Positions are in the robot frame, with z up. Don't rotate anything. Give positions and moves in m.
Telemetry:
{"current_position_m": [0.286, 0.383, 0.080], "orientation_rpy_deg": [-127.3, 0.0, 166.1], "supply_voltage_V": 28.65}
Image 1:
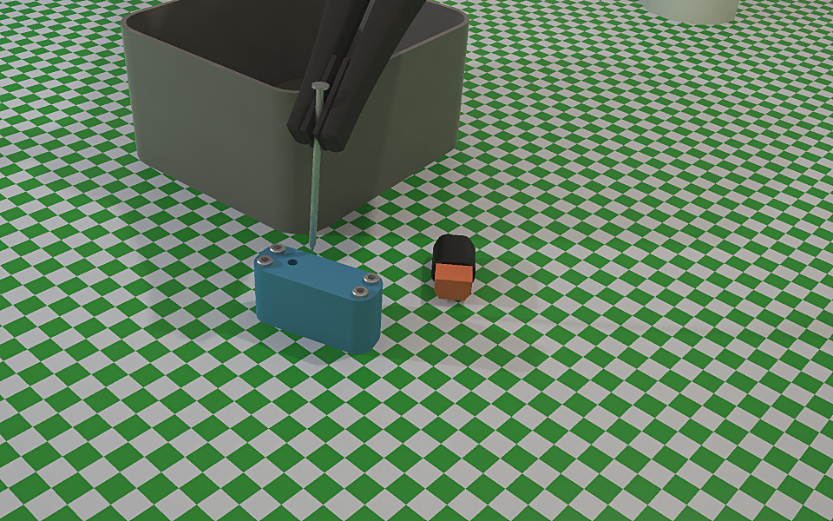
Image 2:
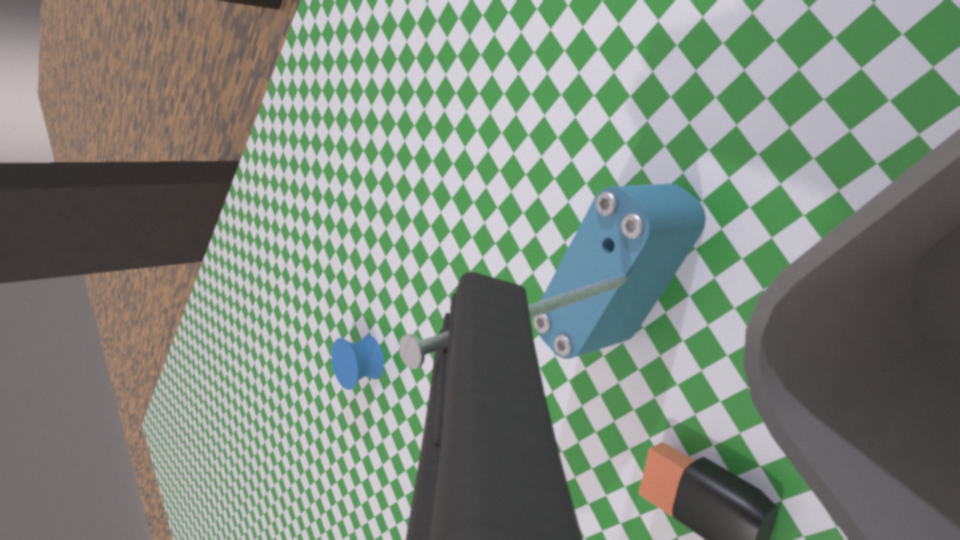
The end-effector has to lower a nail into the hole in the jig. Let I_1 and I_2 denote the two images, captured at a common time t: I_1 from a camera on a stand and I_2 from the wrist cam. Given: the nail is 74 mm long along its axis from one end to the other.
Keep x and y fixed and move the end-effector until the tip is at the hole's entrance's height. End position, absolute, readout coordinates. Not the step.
[0.286, 0.383, 0.080]
